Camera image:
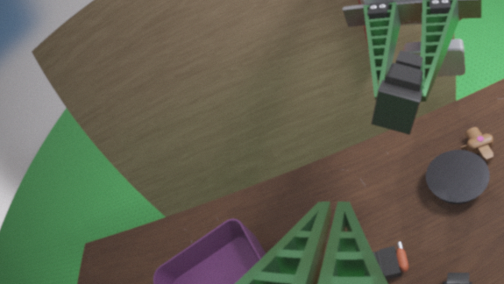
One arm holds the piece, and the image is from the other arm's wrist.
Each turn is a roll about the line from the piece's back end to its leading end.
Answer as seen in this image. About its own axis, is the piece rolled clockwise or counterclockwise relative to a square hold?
clockwise
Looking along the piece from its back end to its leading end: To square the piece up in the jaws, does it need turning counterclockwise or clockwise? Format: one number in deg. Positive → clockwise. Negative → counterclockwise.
+19
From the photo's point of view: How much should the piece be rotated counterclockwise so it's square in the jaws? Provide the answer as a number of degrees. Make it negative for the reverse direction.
+19
